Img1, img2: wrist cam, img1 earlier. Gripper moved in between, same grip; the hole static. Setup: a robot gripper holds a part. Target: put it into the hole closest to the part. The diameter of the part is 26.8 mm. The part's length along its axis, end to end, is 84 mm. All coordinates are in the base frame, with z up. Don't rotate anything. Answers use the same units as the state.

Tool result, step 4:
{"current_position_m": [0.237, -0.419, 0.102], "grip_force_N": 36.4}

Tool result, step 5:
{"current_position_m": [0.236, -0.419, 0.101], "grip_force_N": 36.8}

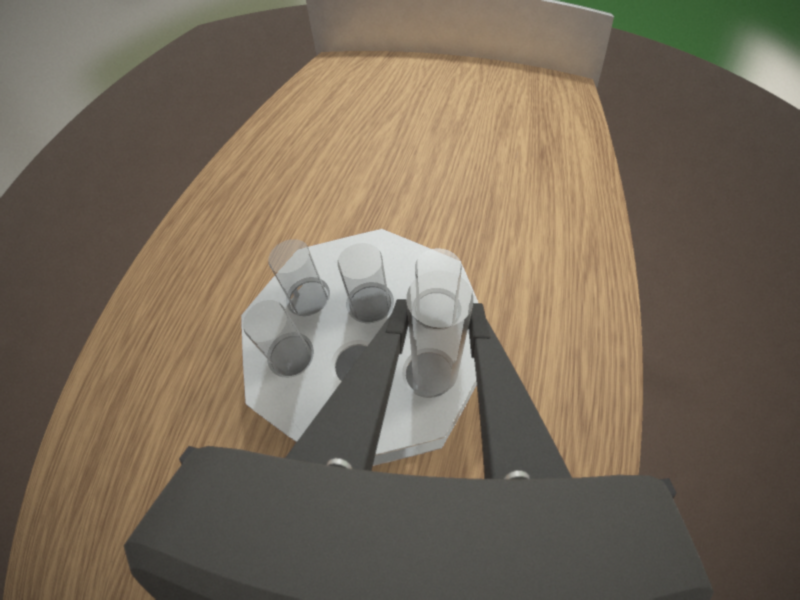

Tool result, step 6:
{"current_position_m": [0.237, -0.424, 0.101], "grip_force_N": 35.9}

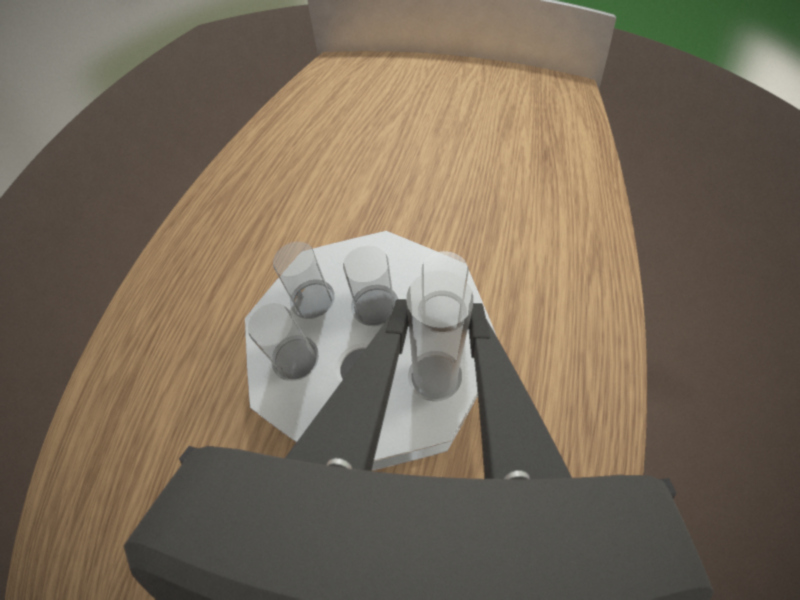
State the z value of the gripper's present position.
0.101 m
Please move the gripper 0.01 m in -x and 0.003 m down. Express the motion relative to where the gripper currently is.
[-0.010, 0.000, -0.003]
